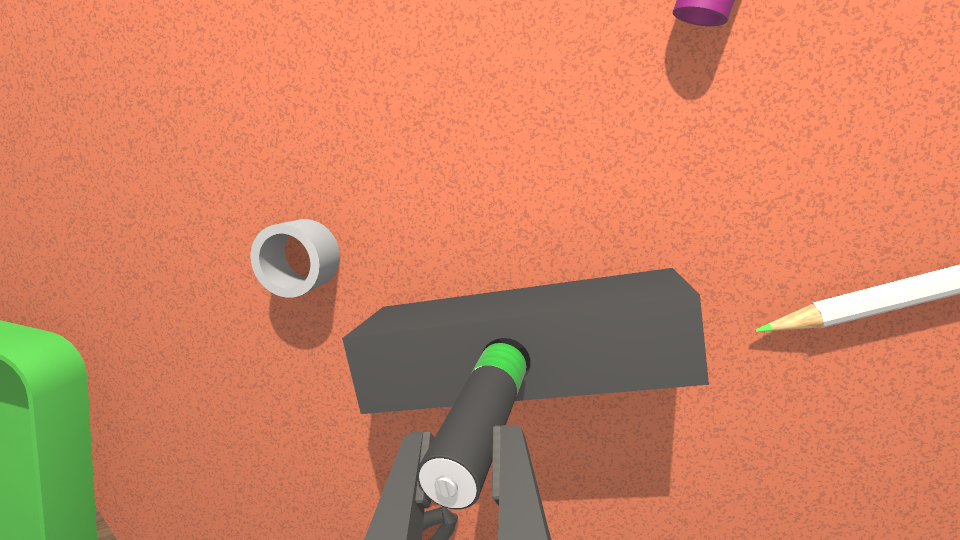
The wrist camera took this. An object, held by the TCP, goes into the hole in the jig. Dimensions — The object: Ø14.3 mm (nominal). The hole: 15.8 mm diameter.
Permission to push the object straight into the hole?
No. Swing the object's rear end 4 degrees right and 9 degrees closer to the camera, pivoting on its tip. Shift the object 0.8 mm farther from the camera. Then slide it straight in.
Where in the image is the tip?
(503, 363)
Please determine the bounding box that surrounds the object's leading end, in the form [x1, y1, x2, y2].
[481, 342, 526, 383]
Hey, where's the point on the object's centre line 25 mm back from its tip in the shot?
(480, 412)
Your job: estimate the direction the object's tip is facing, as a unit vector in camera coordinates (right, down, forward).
[0.28, -0.34, 0.90]
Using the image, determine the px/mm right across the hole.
3.2
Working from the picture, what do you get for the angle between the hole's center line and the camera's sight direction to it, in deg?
24
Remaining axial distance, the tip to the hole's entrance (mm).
3.2 mm
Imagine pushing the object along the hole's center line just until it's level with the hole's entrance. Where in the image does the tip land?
(504, 359)
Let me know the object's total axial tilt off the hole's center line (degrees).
10
